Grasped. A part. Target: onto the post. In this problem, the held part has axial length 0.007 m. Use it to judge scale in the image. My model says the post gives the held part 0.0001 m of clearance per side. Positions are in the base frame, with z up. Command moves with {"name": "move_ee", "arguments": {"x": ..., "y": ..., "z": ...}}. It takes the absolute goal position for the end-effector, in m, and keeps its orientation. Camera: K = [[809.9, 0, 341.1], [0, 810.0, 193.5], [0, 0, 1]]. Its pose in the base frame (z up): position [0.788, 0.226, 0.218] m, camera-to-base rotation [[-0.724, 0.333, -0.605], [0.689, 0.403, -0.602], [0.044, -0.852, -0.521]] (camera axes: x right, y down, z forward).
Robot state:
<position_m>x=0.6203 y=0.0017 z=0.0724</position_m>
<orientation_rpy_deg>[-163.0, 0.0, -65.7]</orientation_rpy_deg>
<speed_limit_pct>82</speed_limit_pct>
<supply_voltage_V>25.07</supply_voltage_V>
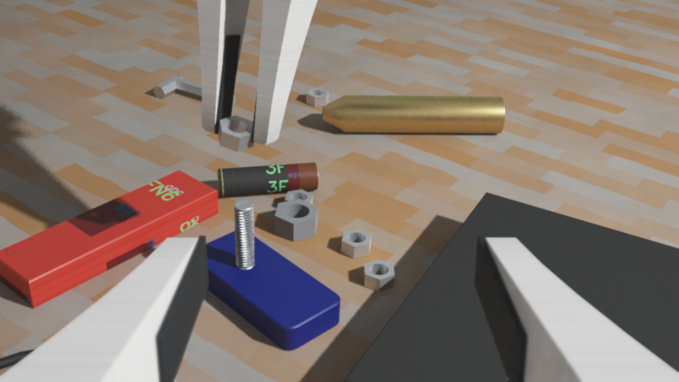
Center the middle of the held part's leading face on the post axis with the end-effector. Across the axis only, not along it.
{"name": "move_ee", "arguments": {"x": 0.6179, "y": 0.0029, "z": 0.0724}}
